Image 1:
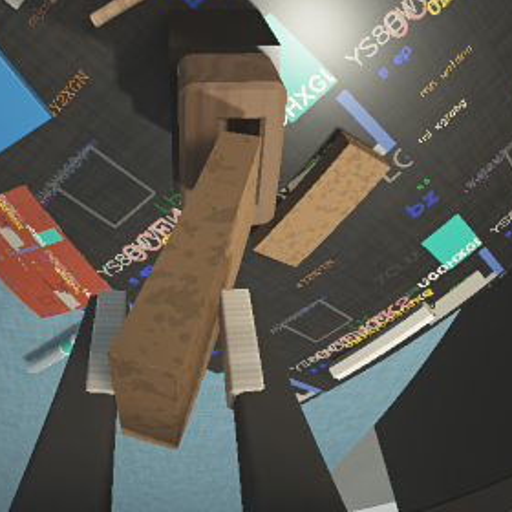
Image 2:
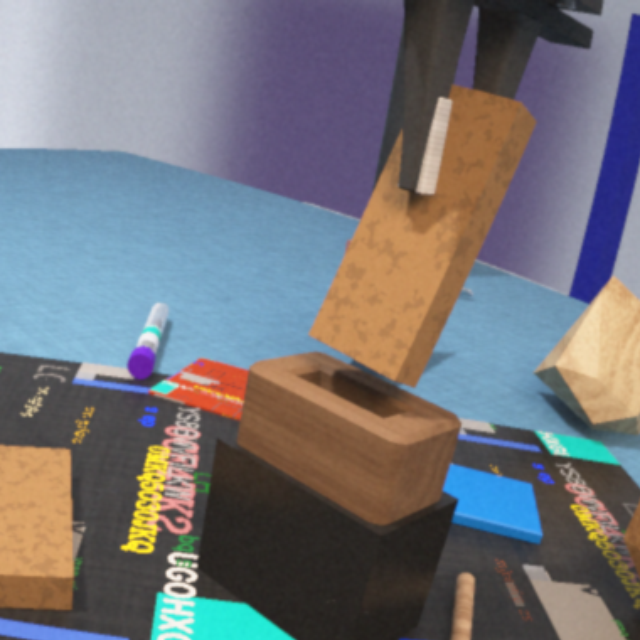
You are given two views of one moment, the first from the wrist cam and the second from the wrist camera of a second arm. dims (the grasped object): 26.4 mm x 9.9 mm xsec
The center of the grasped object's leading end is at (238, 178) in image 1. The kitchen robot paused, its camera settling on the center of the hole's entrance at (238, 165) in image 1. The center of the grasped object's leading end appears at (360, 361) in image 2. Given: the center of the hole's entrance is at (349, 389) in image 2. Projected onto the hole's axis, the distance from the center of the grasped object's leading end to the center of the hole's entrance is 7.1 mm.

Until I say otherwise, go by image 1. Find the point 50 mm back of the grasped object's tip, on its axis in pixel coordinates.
(181, 326)

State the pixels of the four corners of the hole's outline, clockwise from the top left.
(219, 121), (261, 120), (254, 203), (217, 204)

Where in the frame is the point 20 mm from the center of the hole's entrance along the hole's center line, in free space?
(248, 212)

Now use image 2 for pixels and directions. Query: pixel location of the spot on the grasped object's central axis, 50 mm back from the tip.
(450, 165)

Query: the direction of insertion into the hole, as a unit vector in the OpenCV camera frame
[-0.15, 0.89, 0.43]

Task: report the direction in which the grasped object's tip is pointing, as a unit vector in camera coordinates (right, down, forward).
[-0.40, 0.88, 0.24]

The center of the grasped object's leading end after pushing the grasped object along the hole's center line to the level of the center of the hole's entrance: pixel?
(354, 389)

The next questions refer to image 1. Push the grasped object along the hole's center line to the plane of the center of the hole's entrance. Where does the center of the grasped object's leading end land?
(234, 163)

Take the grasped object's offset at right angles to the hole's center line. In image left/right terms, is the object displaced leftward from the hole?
Yes

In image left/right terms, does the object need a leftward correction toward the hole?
No

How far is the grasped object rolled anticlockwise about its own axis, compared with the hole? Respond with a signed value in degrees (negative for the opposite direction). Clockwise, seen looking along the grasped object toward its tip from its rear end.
-1

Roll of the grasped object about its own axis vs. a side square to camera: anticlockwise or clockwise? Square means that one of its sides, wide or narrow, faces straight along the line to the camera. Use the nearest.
Anticlockwise

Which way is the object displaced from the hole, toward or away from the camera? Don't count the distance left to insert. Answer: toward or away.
toward

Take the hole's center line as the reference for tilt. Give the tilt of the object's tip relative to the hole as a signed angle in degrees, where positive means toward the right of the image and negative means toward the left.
+17°

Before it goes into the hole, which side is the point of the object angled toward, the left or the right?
It's angled toward the right.

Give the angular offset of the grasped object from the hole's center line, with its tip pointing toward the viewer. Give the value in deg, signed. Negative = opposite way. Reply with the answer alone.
-7

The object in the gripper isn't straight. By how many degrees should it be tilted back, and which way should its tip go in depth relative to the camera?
7°, tip toward the camera
